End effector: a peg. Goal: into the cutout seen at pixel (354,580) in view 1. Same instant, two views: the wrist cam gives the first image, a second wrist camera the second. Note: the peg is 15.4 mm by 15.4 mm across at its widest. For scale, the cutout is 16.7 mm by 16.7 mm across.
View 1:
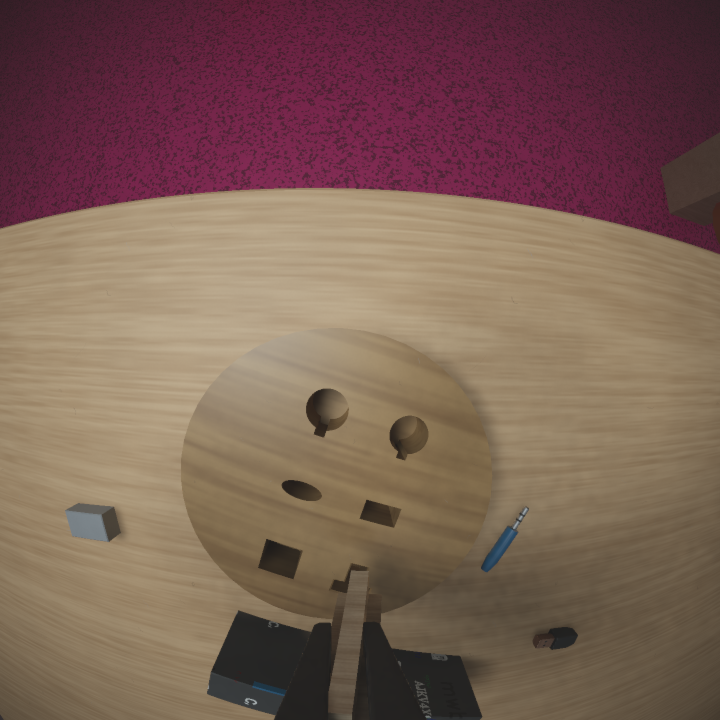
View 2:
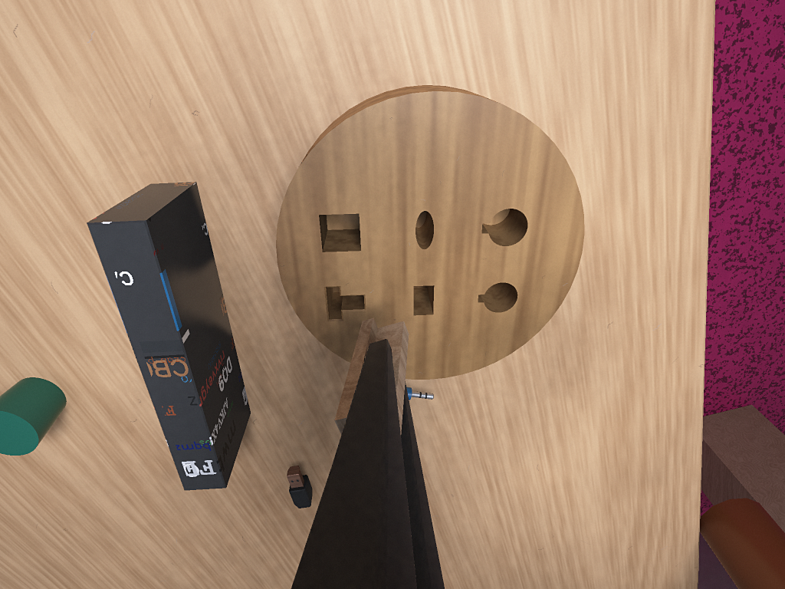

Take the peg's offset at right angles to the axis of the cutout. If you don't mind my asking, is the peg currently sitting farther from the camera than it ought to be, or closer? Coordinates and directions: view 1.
closer
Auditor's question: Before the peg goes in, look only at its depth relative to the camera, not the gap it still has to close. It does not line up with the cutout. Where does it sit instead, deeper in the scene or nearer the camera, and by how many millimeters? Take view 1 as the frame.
Nearer the camera, 18.2 mm
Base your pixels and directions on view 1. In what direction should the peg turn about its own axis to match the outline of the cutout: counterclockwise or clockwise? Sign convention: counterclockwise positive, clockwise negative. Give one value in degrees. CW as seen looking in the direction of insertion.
-18.4
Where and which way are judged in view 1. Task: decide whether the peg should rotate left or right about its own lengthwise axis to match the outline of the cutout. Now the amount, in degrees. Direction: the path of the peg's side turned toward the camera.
right, 18.4°
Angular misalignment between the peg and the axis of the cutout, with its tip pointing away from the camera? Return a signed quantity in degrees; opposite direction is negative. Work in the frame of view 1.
-4.9
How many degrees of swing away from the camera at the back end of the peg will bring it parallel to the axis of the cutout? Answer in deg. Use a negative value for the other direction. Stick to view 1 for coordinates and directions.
-4.9
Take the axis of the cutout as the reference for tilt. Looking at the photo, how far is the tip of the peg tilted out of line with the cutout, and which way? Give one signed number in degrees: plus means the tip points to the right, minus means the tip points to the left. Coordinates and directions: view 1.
5.9°
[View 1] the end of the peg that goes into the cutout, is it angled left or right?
right
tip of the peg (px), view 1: (360, 587)
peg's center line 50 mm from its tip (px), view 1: (343, 702)
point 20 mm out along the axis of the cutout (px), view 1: (354, 607)
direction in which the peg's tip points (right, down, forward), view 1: [0.10, -0.09, 0.99]
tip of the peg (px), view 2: (387, 332)
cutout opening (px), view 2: (345, 303)
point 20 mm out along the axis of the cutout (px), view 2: (343, 327)
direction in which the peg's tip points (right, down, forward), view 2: [0.07, -0.41, 0.91]
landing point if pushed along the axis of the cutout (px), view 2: (385, 294)
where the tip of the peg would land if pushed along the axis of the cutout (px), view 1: (358, 546)
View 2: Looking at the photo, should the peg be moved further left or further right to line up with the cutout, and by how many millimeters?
Further left, 17.7 mm
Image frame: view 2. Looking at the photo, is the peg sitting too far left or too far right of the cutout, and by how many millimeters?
Too far right, 17.7 mm
